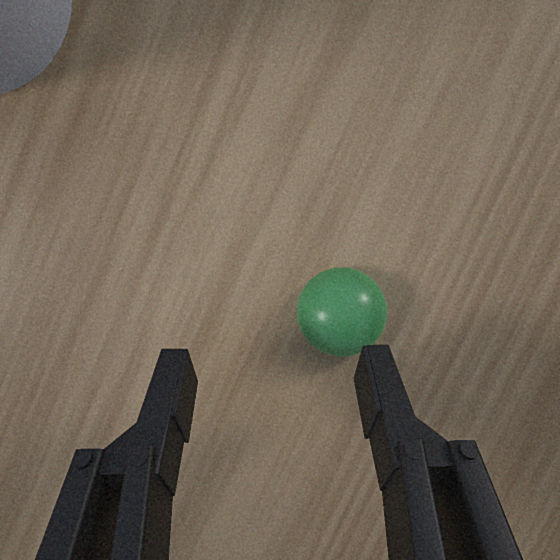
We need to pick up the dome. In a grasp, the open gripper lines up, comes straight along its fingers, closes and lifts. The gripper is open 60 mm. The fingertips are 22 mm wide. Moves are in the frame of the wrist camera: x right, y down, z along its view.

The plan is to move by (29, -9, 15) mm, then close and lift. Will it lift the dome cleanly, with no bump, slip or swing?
No

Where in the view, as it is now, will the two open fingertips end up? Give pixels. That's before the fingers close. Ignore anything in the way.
(272, 334) and (419, 332)

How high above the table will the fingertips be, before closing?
16 mm
